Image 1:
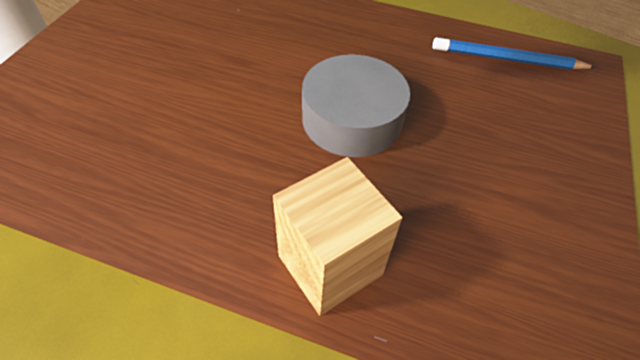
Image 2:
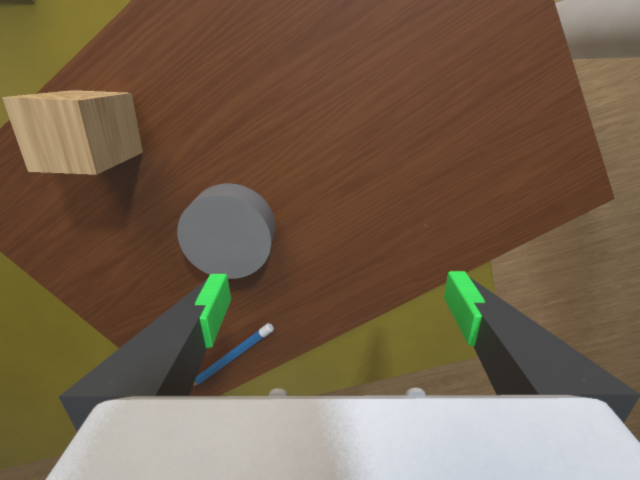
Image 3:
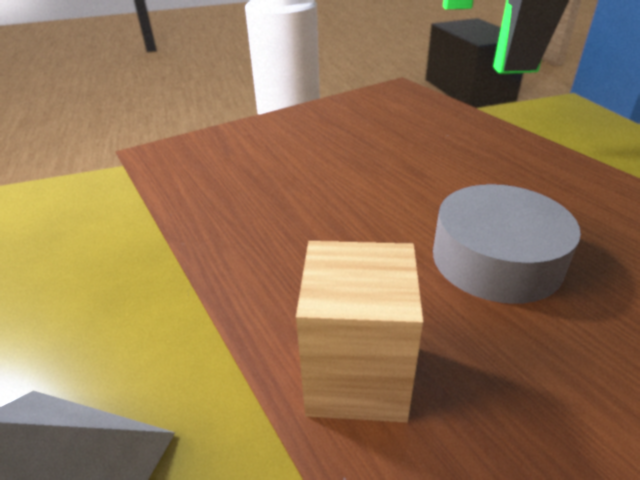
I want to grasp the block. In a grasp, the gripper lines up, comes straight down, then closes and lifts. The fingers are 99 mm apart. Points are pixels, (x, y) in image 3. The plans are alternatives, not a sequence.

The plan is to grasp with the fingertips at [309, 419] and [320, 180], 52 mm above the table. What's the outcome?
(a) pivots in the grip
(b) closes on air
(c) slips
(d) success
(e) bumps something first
b

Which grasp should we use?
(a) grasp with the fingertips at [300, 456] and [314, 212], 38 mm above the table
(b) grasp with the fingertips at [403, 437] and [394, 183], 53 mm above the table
(a)

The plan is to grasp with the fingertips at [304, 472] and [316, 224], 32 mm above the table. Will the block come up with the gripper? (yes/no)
yes

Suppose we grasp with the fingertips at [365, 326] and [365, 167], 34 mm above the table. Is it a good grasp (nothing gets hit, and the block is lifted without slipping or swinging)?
No.
